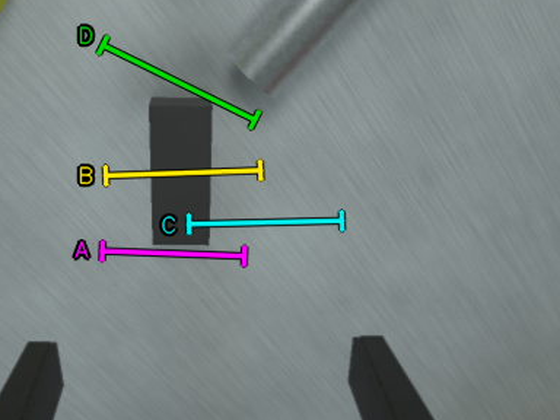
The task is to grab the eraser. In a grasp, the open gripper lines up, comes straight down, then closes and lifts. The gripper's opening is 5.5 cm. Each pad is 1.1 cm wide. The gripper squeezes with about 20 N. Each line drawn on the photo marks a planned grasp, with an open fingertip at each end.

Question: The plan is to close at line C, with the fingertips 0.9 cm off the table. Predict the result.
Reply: A finger hits the eraser on the way in.
